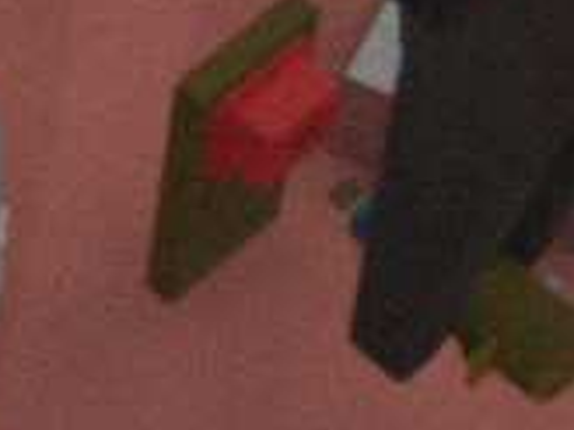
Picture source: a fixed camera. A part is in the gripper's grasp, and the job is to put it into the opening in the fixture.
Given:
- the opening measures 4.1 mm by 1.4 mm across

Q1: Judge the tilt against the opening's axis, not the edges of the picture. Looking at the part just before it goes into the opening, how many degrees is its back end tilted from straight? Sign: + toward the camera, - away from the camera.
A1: +7.9°

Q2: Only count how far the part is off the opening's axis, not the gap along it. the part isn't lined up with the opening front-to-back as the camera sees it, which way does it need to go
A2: forward, toward the camera

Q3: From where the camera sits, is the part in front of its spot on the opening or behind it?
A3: behind

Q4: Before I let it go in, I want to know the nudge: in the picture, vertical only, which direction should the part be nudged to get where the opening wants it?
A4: Up

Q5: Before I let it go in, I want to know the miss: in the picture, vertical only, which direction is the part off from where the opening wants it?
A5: Down
